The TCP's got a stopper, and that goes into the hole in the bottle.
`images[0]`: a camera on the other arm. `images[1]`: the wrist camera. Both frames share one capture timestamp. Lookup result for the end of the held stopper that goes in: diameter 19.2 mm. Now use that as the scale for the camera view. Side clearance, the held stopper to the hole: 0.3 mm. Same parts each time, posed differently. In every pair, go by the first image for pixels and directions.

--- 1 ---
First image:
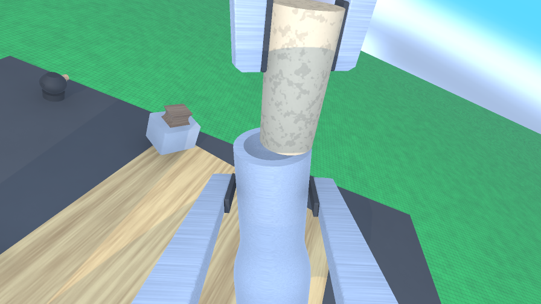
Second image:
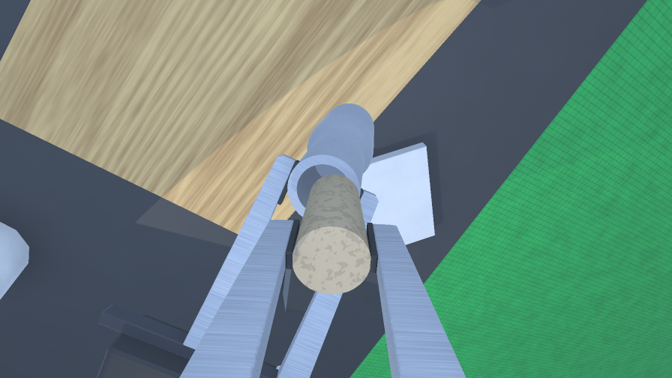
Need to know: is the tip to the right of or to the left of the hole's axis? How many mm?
4.6 mm right
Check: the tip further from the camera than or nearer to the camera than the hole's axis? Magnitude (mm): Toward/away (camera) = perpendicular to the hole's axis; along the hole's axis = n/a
0.1 mm nearer
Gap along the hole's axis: 1.6 mm

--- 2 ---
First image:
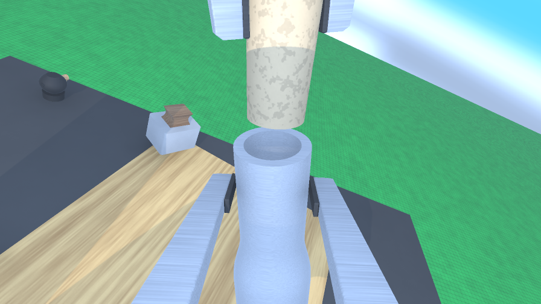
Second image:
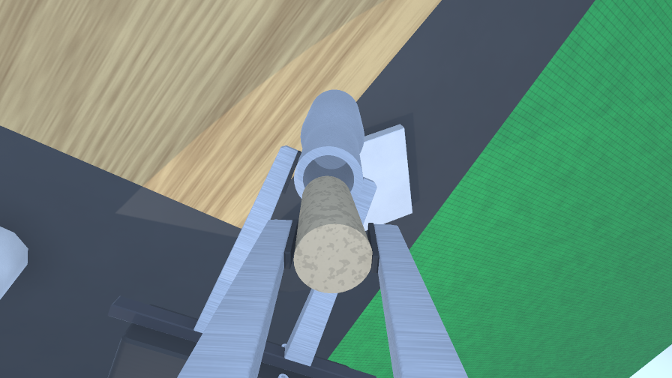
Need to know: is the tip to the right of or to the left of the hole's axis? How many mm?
0.9 mm right
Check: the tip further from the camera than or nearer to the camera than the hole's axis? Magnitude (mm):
3.1 mm nearer
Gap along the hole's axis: 11.5 mm

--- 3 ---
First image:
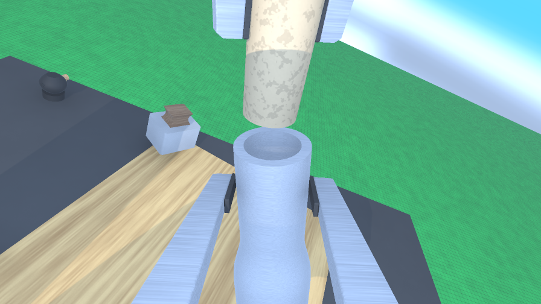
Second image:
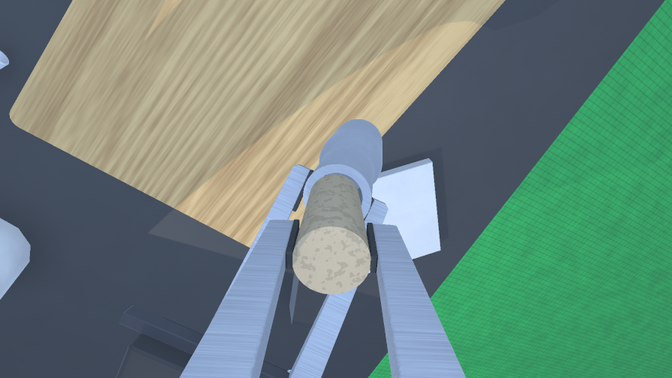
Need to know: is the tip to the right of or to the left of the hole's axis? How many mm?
1.0 mm left
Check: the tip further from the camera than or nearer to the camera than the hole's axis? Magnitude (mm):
2.9 mm further
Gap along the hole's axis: 9.9 mm

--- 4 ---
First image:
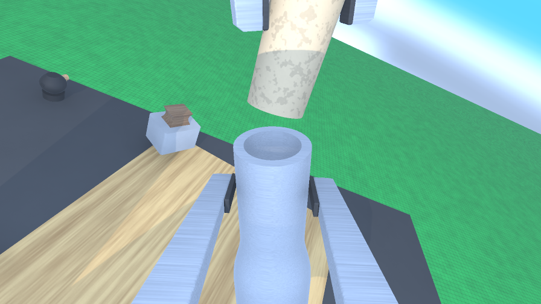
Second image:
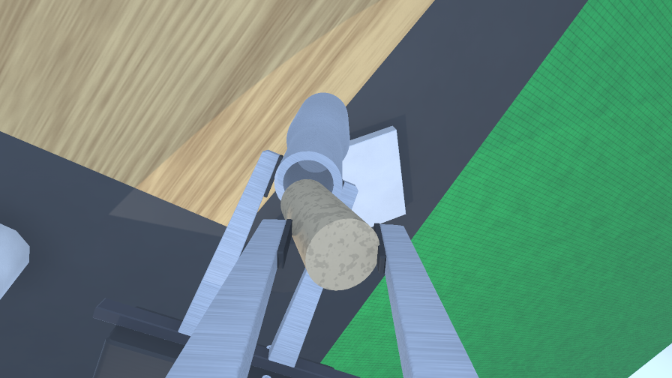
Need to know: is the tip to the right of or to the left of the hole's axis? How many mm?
0.8 mm right
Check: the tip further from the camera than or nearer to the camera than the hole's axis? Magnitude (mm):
1.7 mm nearer
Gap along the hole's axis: 14.1 mm

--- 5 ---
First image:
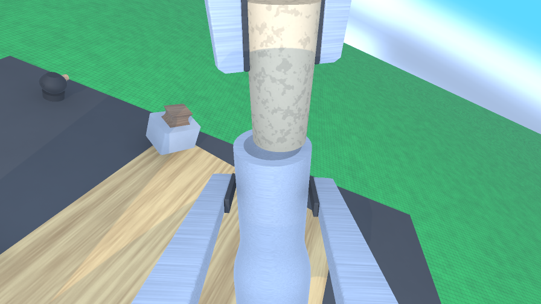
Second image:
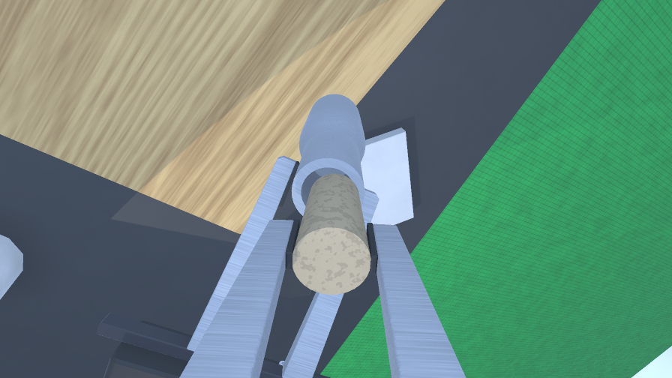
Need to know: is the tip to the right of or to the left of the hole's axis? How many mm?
2.3 mm right
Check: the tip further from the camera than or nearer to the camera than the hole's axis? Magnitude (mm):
0.4 mm further
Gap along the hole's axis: 2.3 mm

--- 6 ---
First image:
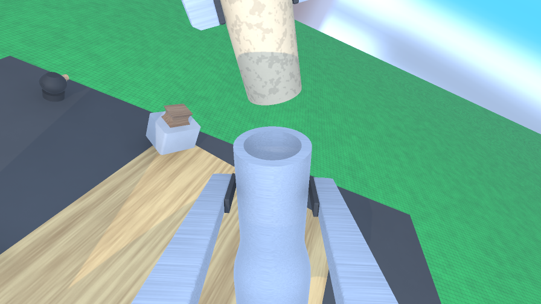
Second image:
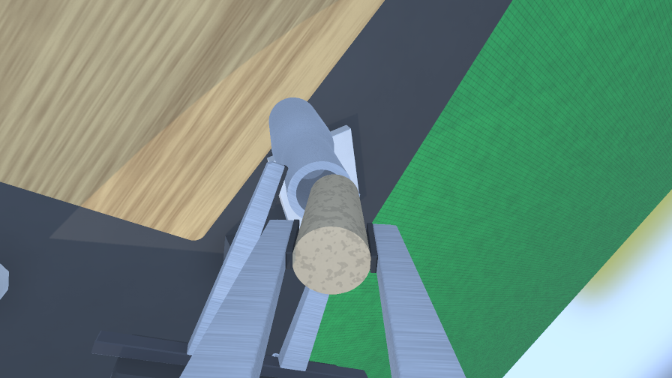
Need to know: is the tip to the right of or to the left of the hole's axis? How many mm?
0.6 mm right
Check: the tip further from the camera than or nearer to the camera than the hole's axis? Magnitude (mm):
5.5 mm further
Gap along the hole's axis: 16.6 mm
